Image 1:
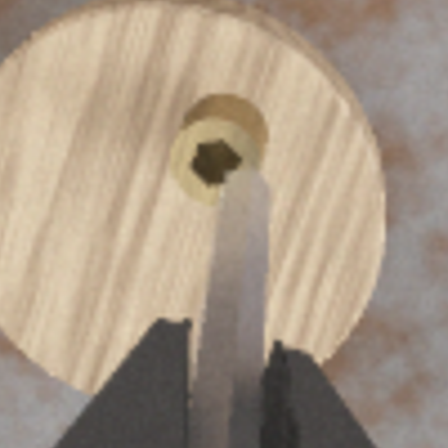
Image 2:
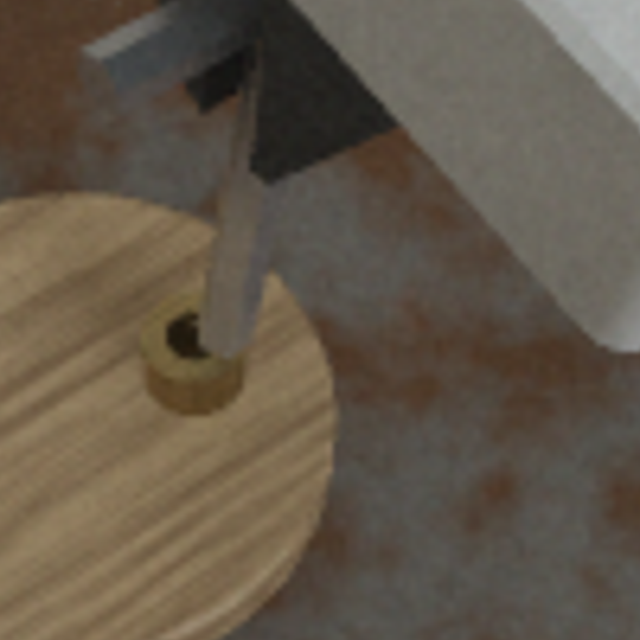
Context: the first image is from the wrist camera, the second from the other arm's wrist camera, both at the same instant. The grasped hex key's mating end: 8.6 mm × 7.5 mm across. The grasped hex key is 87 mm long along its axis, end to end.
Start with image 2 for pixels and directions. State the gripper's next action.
Swing the grasped hex key's back end 6 degrees left, pivoting on its tip. Move the grasped hex key 0.43 cm left and 0.42 cm farther from the camera. Then push it straight in.
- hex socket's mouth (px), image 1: [215, 163]
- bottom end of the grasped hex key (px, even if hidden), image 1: [245, 190]
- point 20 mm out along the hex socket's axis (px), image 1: [195, 224]
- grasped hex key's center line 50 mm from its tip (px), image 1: [225, 375]
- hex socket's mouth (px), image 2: [193, 336]
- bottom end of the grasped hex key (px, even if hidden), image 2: [223, 334]
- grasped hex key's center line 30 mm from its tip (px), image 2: [247, 222]
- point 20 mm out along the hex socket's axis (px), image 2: [191, 267]
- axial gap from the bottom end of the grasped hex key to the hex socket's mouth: 0.75 cm
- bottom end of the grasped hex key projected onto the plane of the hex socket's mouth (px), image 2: [223, 359]
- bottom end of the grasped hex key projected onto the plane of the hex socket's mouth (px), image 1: [250, 169]
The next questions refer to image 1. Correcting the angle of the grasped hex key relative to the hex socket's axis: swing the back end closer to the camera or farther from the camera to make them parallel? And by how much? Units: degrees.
farther, 6 degrees
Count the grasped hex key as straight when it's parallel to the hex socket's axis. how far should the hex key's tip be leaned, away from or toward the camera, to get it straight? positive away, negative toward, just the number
-6°
